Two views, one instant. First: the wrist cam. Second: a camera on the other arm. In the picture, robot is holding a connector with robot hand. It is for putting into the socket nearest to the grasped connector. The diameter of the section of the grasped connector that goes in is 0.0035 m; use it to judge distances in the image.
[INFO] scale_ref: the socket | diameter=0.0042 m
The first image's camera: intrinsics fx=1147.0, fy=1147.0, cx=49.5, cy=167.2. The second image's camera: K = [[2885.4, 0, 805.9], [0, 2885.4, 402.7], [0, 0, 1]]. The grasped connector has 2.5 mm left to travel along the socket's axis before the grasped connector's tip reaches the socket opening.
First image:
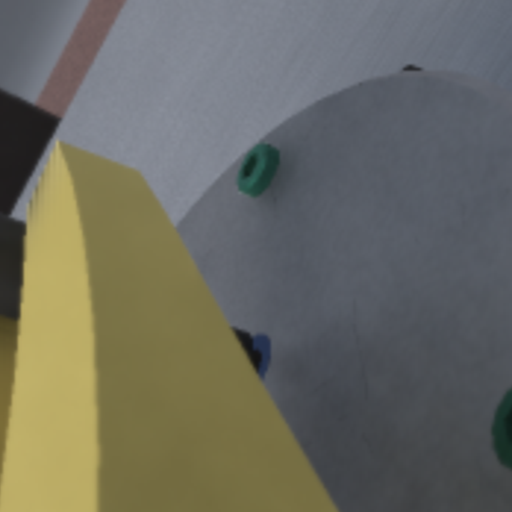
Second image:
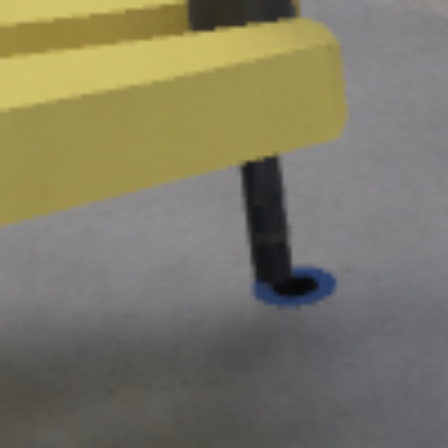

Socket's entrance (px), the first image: [250, 368]
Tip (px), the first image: [247, 351]
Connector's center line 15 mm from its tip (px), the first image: [105, 301]
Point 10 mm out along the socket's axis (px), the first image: [163, 329]
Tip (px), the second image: [274, 280]
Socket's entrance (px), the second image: [294, 286]
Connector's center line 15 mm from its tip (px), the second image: [254, 120]
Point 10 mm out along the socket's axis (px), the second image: [284, 186]
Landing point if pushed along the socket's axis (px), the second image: [276, 305]
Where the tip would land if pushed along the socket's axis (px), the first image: [269, 361]

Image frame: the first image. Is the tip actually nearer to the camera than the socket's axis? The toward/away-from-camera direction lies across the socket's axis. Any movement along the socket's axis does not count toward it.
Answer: Yes

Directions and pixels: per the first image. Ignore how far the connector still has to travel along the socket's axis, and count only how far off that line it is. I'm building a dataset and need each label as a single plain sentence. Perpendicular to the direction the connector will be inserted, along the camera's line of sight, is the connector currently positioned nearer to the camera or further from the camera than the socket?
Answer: It is positioned nearer to the camera.

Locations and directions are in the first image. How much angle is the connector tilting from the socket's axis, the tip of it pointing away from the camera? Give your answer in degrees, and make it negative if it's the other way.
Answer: -3

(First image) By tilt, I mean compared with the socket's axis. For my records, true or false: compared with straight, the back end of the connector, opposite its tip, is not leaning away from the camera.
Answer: False

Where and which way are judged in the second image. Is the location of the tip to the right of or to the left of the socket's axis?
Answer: Left

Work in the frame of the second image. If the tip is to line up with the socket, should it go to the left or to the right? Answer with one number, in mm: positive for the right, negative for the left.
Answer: 1.7
